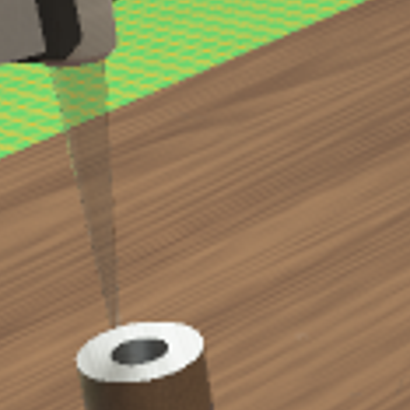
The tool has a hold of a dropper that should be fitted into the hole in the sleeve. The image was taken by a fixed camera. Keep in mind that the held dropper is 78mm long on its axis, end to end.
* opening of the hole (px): (139, 351)
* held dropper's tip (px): (115, 326)
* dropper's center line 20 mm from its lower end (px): (92, 167)
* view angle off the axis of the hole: 63°

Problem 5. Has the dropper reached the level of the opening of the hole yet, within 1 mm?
no
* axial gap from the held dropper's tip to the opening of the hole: 3 mm
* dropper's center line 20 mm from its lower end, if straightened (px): (87, 172)
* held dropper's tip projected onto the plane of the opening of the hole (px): (119, 350)

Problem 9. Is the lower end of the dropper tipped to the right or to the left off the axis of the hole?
left

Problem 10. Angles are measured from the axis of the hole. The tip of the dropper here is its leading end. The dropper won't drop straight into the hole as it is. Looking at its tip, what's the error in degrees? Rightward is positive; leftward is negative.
-2°

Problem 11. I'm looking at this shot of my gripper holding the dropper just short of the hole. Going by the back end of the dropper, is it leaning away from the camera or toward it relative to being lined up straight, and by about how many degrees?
Away from the camera, 4°

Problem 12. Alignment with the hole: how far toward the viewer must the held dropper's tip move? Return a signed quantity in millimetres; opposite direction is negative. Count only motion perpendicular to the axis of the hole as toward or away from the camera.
1
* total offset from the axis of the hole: 3 mm
